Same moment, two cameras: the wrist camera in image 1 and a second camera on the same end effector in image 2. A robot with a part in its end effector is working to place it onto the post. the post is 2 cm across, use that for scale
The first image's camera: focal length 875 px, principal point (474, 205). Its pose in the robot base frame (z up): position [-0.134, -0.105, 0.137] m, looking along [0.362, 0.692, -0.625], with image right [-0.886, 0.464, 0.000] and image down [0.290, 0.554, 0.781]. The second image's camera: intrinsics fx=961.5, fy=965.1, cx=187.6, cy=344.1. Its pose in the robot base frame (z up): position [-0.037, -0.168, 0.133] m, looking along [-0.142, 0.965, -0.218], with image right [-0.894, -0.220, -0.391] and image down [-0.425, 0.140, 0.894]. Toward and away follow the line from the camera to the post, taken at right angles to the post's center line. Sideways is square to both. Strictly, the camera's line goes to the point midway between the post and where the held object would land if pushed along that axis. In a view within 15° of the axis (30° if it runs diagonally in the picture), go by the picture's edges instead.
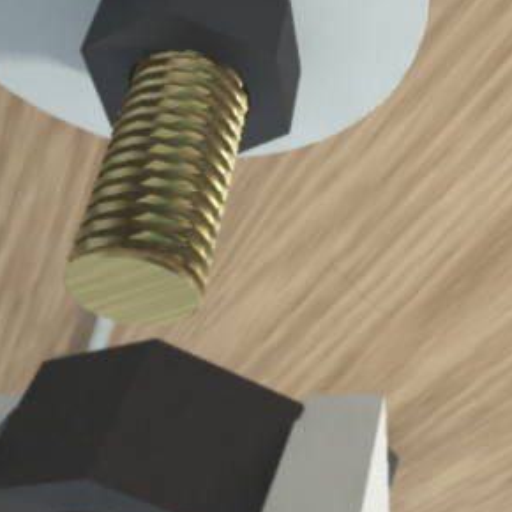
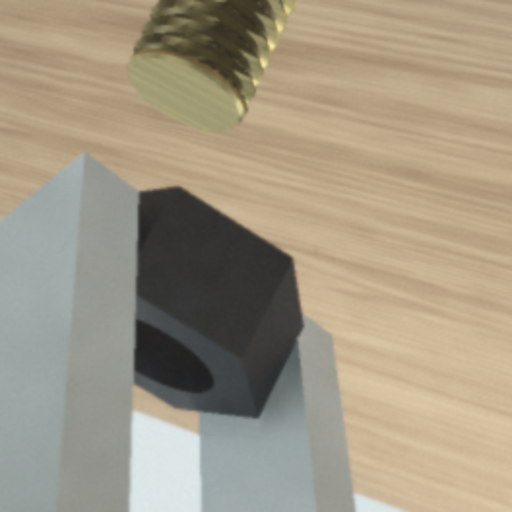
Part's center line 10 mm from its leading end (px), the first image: (156, 494)
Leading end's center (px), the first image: (188, 419)
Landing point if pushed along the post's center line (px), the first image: (218, 280)
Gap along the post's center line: 2.1 cm
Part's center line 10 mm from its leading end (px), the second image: (172, 314)

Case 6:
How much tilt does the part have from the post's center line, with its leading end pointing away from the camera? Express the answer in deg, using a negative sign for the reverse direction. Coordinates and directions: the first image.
1

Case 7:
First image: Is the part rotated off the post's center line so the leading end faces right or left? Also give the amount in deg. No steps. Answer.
10° right

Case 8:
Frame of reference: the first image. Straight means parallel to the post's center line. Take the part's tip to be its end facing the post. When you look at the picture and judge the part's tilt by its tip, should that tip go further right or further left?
The tip should go further left.
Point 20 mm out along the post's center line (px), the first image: (94, 424)
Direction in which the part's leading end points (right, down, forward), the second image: [0.44, -0.82, 0.37]
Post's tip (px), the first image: (132, 293)

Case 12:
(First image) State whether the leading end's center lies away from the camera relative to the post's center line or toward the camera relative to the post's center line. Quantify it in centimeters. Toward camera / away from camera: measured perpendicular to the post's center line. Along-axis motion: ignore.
0.8 cm toward

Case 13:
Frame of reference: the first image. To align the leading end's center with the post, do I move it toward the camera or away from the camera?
Away
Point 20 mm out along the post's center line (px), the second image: (129, 211)
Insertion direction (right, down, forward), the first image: [0.00, -0.78, 0.63]
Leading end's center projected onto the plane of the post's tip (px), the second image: (254, 143)
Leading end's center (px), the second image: (202, 261)
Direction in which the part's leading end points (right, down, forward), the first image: [0.16, -0.72, 0.68]
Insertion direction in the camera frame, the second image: [0.39, -0.89, 0.22]
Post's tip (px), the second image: (183, 96)
